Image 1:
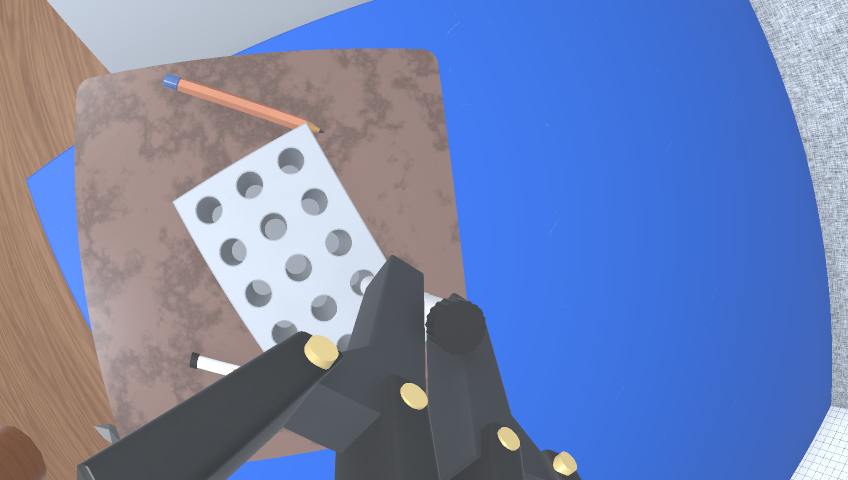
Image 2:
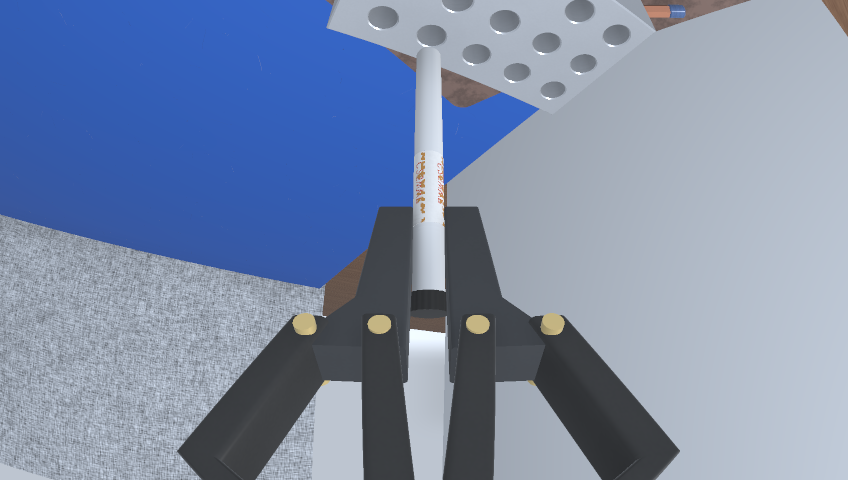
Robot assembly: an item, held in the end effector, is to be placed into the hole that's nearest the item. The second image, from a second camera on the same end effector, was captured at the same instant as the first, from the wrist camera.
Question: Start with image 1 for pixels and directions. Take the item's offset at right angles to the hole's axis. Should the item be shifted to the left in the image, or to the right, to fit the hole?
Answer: It should be shifted to the left.
